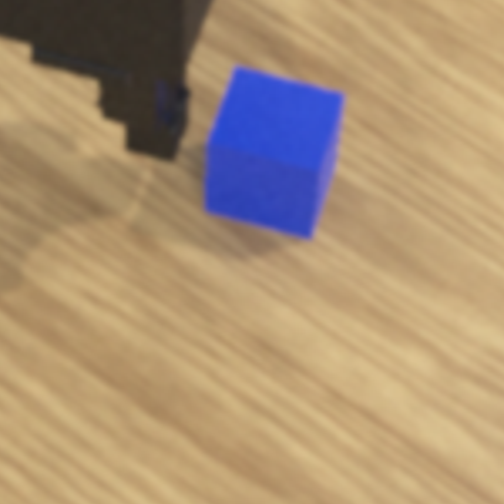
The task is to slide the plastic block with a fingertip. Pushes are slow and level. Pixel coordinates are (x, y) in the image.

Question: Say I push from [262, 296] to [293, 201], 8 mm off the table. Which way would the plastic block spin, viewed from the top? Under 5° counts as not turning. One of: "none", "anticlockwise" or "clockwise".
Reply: anticlockwise

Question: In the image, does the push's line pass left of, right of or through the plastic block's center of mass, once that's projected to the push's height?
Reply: Right of it

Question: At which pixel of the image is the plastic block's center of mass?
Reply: [273, 153]
